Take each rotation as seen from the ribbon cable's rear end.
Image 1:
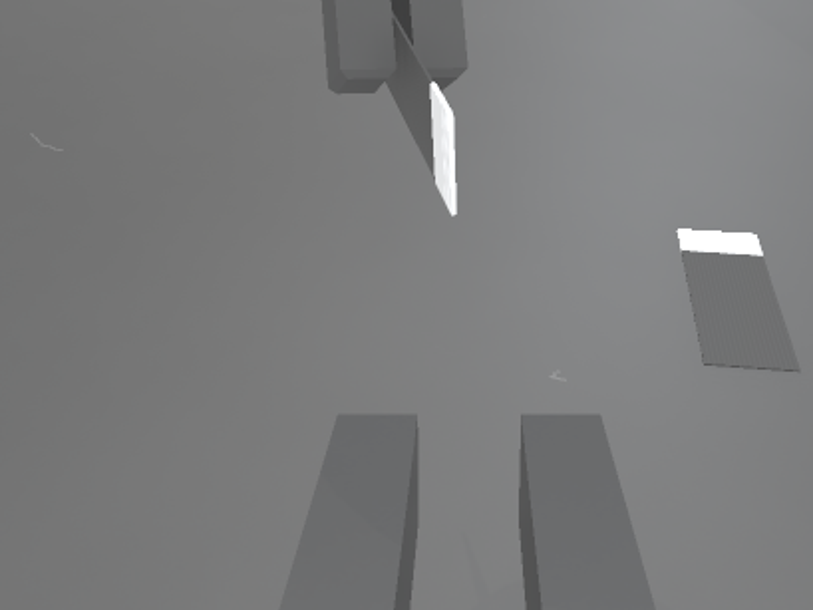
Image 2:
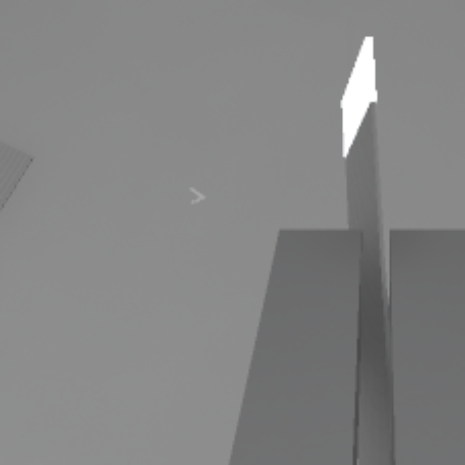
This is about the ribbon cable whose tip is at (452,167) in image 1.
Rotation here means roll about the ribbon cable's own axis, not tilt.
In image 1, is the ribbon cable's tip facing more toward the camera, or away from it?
toward
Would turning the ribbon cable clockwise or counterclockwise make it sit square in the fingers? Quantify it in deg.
counterclockwise, 10°
